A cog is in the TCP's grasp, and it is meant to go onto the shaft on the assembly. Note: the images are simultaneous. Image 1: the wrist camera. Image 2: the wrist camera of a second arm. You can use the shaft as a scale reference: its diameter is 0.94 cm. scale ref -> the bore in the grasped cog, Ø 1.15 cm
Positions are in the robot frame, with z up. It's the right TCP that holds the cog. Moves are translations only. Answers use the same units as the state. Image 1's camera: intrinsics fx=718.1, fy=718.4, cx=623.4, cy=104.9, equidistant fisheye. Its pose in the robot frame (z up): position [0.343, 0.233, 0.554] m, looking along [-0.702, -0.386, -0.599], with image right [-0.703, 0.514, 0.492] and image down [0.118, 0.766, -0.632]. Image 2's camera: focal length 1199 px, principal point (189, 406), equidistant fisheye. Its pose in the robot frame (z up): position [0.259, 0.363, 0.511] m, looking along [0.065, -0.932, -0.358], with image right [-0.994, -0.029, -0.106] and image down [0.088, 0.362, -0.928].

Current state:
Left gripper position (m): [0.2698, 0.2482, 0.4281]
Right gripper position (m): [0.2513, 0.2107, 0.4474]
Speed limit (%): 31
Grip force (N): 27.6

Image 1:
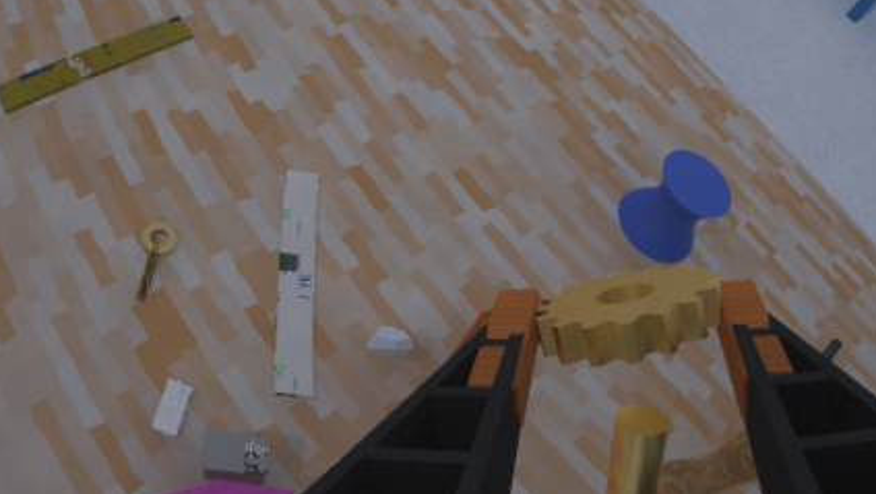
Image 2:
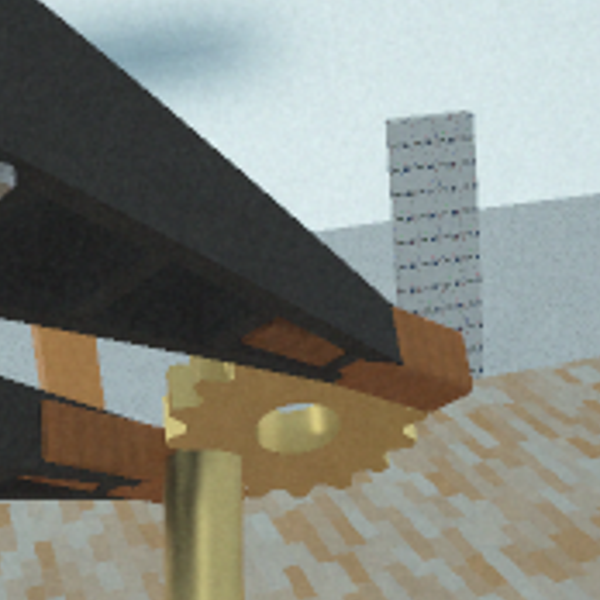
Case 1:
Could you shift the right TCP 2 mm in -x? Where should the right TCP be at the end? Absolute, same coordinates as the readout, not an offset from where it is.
[0.2493, 0.2107, 0.4474]
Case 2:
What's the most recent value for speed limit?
31%
